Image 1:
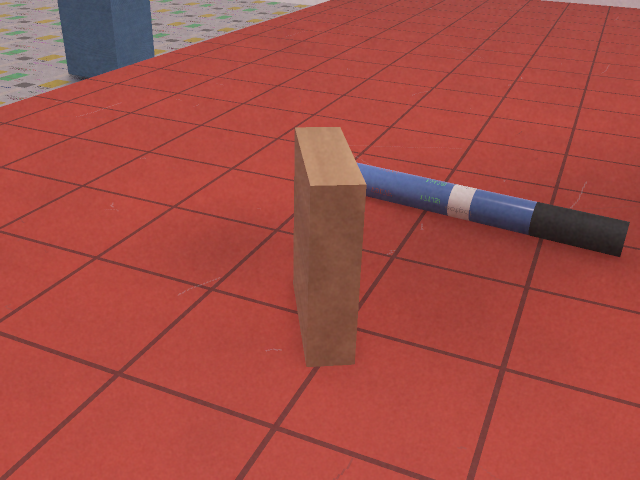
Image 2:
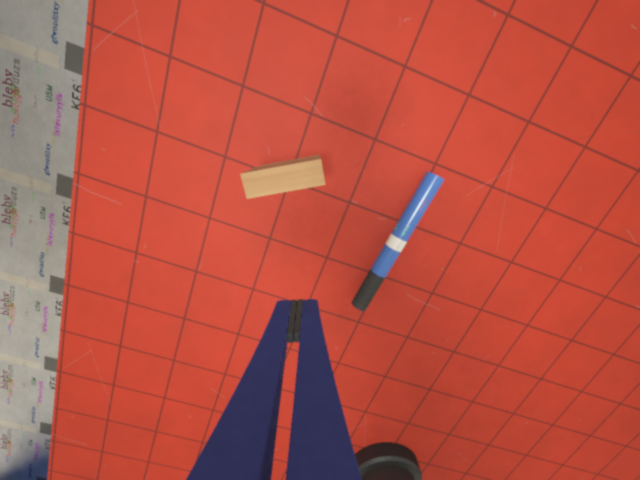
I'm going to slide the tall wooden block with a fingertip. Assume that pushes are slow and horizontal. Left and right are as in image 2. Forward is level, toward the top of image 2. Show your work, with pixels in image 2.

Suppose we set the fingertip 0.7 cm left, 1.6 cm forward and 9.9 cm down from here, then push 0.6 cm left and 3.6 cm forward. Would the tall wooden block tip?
Center of mass: [287, 173]
Path: [295, 212] to [285, 162]
The push is 4.4 cm up, and the edge of the base is 0.8 cm past the center of mass.
Tipping takes table friction over about 0.2, and most tables have more.
Answer: Yes
